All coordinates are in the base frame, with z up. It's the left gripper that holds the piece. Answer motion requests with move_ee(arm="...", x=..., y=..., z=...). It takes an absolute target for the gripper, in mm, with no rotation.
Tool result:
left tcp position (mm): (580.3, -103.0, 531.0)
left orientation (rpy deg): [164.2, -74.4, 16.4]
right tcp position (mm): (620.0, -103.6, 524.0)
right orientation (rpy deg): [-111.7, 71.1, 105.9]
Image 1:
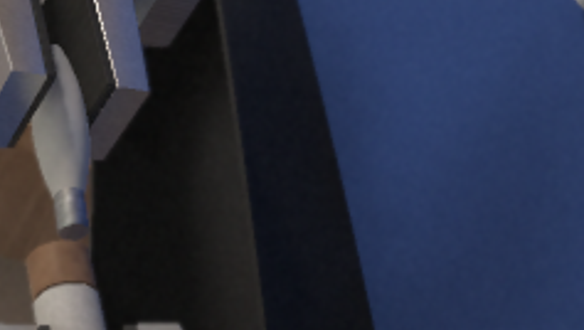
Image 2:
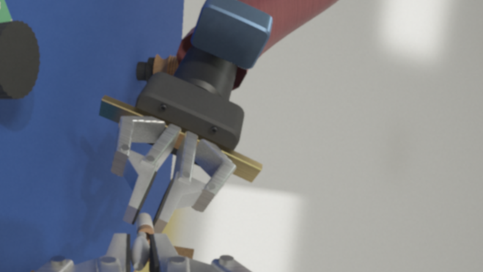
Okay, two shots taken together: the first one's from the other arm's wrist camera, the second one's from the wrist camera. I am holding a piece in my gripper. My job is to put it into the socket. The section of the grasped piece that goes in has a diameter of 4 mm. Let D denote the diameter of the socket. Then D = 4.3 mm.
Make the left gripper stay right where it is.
move_ee(arm="left", x=580.3, y=-103.0, z=531.0)
